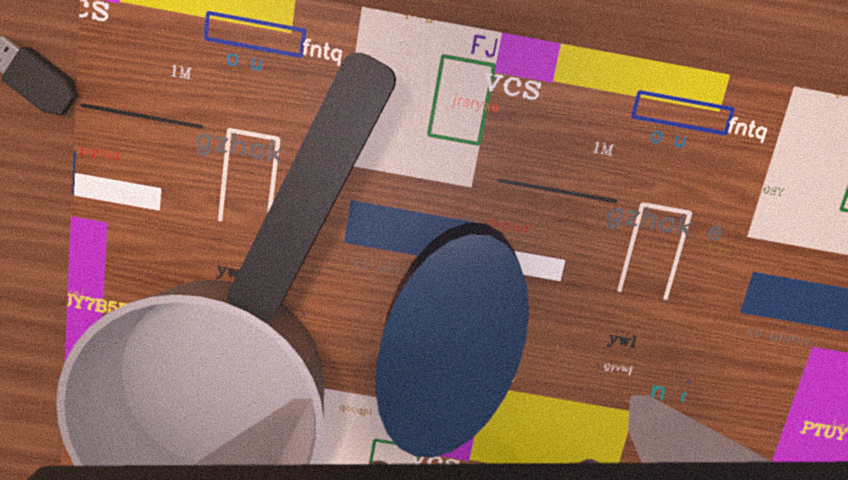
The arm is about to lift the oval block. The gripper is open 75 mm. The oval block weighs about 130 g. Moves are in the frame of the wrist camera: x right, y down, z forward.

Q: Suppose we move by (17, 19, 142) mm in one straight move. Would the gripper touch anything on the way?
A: No.

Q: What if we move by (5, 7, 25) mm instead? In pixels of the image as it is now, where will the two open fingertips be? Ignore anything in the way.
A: (346, 414) and (618, 412)

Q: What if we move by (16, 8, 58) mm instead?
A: (392, 393) and (622, 391)

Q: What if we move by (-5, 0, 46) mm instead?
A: (322, 374) and (564, 372)
